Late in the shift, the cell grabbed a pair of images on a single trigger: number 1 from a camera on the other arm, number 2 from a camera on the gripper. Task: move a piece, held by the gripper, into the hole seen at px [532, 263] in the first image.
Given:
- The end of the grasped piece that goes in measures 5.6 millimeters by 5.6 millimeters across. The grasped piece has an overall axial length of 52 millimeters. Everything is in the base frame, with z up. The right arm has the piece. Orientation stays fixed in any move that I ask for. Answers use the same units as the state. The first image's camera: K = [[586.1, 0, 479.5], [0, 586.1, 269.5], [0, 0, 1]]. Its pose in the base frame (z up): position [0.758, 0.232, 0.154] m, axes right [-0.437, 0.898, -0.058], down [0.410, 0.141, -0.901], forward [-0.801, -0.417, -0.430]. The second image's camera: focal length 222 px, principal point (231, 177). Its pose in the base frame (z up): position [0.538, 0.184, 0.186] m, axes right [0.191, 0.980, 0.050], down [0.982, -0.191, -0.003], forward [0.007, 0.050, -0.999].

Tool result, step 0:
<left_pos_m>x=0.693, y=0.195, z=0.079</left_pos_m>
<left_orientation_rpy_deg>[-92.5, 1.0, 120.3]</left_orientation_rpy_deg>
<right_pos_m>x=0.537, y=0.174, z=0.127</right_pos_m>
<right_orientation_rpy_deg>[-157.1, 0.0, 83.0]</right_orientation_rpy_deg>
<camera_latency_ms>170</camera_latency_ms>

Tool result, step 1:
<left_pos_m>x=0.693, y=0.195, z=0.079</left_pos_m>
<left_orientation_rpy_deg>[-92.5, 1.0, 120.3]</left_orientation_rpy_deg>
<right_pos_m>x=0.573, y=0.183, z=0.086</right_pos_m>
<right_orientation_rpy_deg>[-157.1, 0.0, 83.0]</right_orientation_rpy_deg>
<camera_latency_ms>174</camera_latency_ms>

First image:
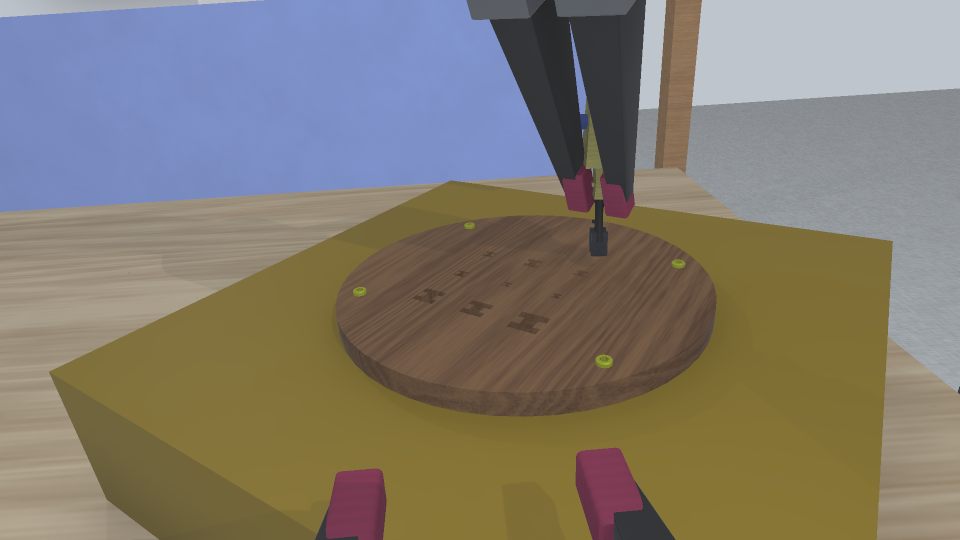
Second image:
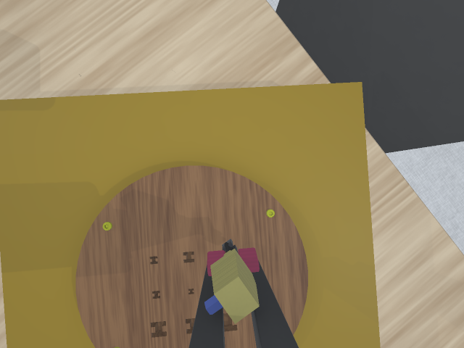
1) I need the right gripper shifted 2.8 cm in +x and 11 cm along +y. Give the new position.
x=0.601, y=0.293, z=0.086
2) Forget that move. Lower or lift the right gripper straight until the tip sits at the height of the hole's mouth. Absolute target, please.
x=0.573, y=0.183, z=0.080
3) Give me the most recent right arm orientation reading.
[-157.1, 0.0, 83.0]
